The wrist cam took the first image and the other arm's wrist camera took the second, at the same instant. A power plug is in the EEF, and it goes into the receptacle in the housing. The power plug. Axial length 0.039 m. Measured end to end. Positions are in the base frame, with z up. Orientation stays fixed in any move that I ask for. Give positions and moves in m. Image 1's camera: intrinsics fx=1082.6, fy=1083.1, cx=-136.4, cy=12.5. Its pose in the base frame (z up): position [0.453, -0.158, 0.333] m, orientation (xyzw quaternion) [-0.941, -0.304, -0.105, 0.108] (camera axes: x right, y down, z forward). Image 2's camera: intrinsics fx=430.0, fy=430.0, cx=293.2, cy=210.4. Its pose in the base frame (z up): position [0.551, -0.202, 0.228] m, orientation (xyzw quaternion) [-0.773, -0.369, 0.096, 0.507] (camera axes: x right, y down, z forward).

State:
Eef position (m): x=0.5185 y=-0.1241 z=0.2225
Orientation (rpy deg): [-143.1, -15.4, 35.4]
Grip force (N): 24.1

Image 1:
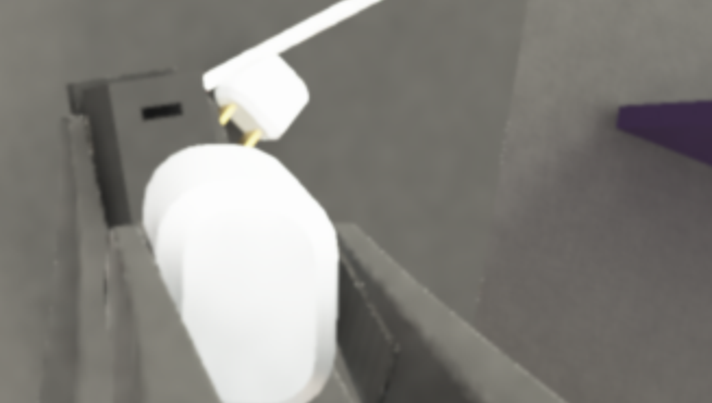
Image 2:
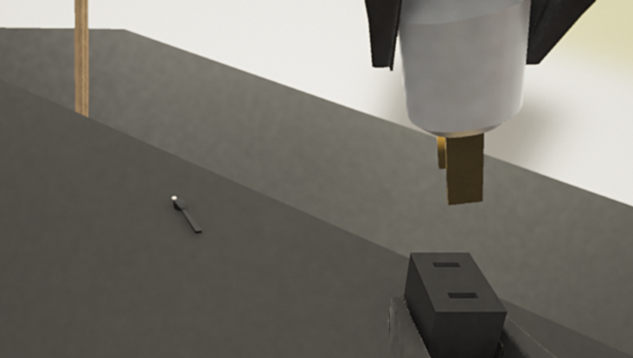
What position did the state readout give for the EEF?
x=0.5185 y=-0.1241 z=0.2225

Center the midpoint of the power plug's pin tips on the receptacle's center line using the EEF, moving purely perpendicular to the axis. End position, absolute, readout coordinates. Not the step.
x=0.5183 y=-0.1145 z=0.2239

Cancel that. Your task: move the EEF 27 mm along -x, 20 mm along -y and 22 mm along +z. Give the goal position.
x=0.4915 y=-0.1441 z=0.2445
